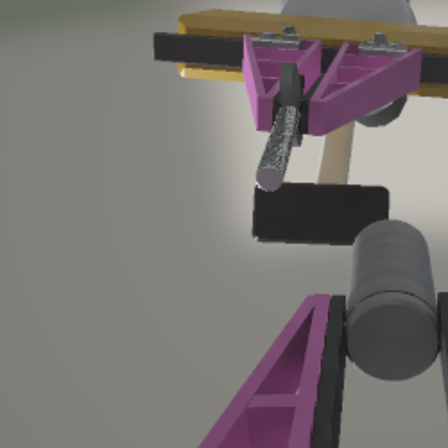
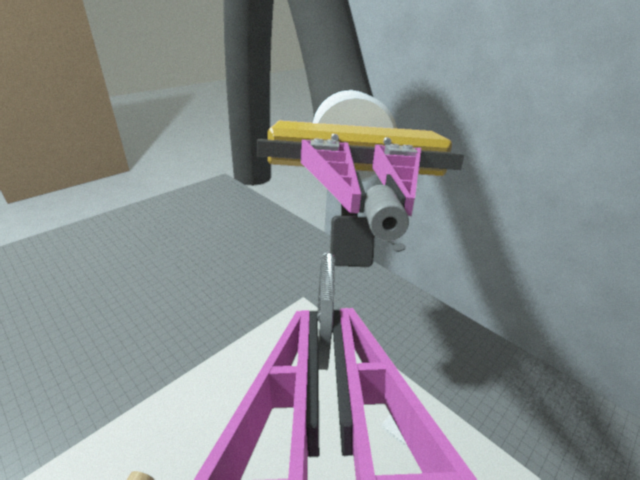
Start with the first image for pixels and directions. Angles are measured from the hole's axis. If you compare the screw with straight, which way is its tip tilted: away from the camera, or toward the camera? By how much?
Away from the camera, 4 degrees
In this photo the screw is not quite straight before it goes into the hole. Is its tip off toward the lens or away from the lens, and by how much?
Away from the lens, 4°
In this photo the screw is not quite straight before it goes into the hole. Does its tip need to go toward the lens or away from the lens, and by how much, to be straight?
Toward the lens, 4°
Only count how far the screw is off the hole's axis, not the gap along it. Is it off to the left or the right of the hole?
left
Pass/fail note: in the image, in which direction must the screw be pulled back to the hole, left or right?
Right
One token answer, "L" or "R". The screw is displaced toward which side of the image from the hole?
L
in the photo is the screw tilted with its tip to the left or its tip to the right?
right
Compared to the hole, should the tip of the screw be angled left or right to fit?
Left.
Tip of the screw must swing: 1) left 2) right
1
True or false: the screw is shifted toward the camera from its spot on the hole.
True
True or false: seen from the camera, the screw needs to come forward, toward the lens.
False
